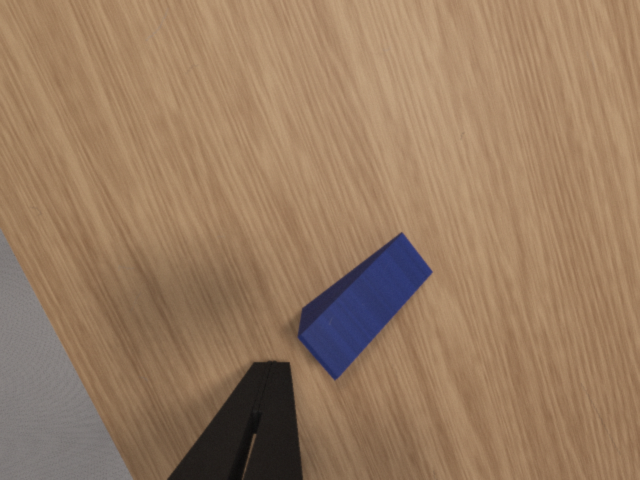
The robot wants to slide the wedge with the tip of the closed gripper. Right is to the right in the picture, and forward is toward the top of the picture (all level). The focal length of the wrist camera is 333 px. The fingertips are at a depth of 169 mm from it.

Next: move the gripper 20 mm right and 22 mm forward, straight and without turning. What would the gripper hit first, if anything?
The wedge

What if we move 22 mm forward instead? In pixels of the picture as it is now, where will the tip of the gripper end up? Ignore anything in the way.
[271, 329]

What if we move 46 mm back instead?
[274, 449]
